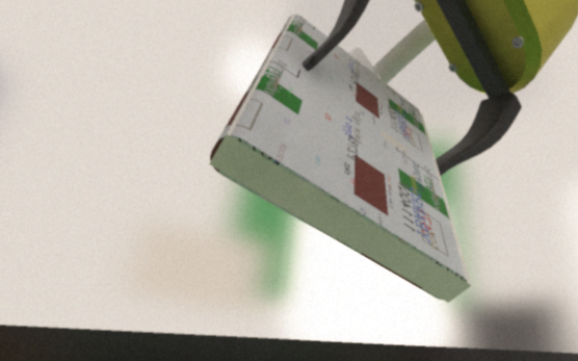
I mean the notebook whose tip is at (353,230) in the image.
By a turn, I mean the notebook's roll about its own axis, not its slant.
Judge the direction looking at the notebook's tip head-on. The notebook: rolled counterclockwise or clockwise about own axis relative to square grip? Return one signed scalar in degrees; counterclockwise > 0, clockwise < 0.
17.0
